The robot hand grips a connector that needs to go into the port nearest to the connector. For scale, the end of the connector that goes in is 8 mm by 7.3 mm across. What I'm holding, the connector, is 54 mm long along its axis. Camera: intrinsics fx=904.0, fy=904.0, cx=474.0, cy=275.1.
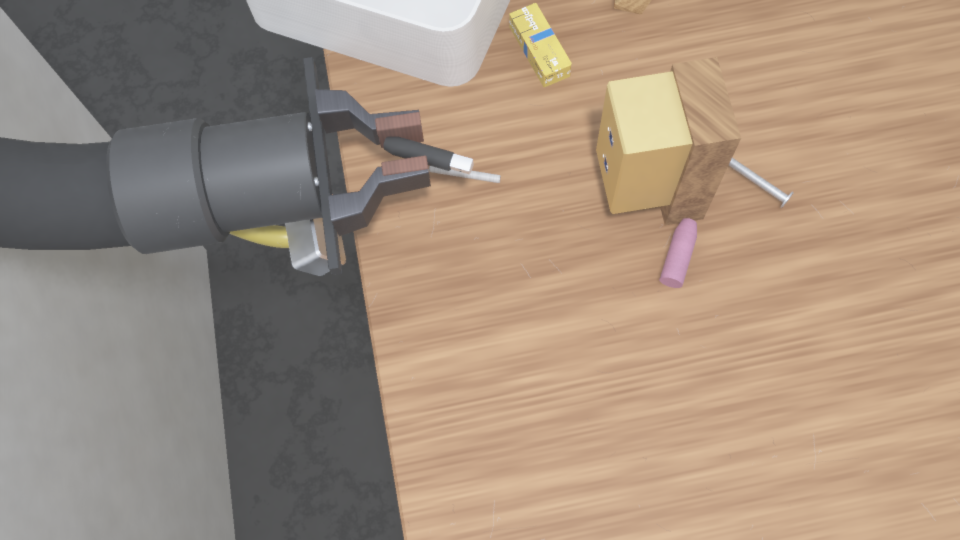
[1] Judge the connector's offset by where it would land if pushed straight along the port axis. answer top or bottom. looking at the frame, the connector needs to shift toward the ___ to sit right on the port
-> top
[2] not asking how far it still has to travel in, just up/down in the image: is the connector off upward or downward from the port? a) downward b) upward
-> a
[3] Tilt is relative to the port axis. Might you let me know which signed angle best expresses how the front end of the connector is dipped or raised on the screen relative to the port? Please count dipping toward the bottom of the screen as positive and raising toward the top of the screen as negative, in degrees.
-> +24°
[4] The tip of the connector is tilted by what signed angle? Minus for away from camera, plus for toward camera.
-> +14°
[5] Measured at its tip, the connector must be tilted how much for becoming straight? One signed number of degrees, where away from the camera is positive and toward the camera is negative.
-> +14°
